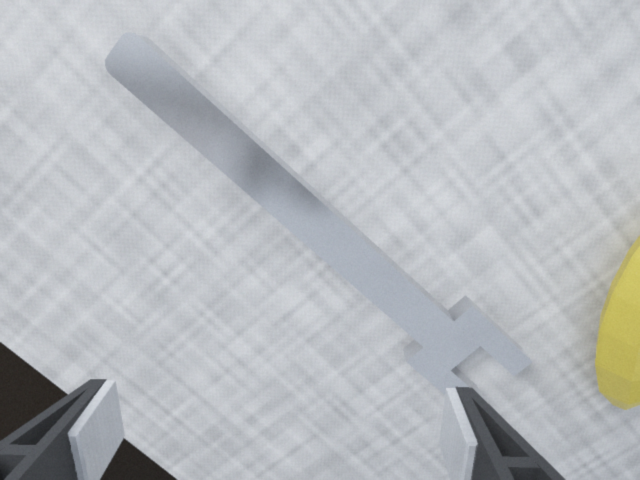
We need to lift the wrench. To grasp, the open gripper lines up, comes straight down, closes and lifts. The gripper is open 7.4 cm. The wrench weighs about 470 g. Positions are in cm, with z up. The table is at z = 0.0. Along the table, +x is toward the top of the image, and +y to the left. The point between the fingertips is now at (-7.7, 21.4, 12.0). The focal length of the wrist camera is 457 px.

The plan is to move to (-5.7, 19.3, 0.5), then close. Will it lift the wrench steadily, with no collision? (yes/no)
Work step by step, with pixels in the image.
Open fingertips: (269, 200) and (432, 202)
Their height above the table: 0.5 cm
Way in: a finger hits the wrench at (263, 207).
Answer: no
